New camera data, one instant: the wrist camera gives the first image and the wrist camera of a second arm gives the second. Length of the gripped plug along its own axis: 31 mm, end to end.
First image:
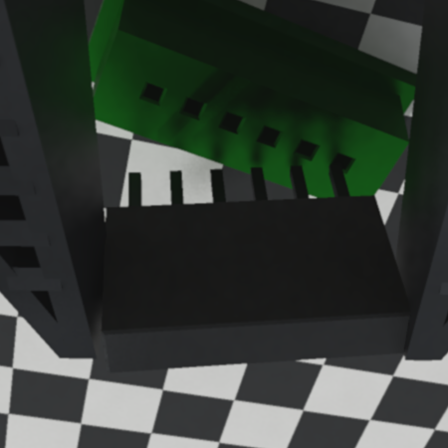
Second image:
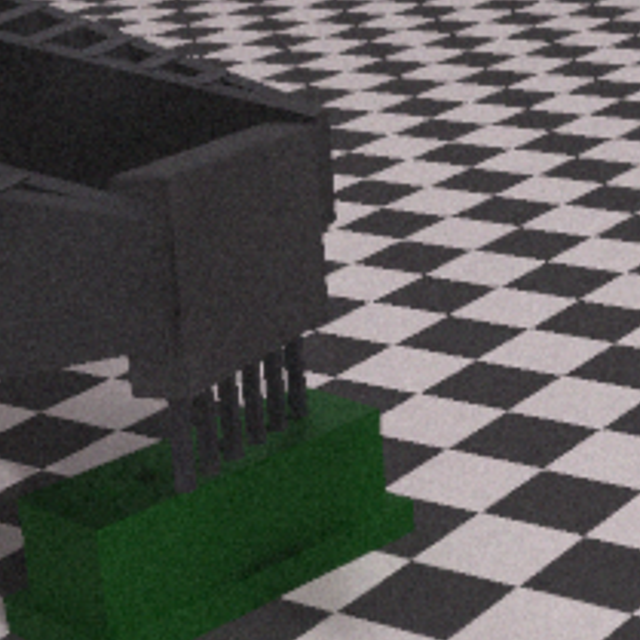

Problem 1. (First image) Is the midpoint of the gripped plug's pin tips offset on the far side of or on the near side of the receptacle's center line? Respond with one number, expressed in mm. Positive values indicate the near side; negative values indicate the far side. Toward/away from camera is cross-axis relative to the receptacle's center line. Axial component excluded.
-5.6
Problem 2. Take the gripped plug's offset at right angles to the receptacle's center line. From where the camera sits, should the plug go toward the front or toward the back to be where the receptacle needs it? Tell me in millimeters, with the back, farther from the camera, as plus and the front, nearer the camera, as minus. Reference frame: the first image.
-5.6 mm
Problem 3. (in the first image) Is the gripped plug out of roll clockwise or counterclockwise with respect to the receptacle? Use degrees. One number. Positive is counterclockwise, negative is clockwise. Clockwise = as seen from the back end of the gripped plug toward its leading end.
23
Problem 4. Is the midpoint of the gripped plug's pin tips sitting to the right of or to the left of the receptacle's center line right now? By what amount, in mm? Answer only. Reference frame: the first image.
1.8 mm left
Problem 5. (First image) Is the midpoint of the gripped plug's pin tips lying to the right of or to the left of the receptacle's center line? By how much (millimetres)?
1.8 mm left
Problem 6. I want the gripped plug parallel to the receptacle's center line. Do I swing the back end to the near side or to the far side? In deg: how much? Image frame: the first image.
2 deg to the far side
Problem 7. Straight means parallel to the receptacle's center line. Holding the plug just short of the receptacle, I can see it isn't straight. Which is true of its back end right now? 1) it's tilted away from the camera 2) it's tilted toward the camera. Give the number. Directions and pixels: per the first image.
2
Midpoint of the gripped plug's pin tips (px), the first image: (236, 173)
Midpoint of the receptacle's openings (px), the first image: (251, 129)
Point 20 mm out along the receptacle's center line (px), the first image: (250, 235)
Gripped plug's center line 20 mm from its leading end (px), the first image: (250, 275)
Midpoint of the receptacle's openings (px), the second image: (205, 451)
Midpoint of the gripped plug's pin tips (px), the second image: (245, 450)
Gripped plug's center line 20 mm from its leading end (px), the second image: (228, 257)
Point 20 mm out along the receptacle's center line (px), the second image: (185, 267)
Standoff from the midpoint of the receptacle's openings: 1.4 mm
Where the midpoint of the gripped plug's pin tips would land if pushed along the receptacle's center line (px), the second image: (247, 463)
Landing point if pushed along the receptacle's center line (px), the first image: (236, 166)
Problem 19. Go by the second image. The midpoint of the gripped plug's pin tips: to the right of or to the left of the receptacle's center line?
Right
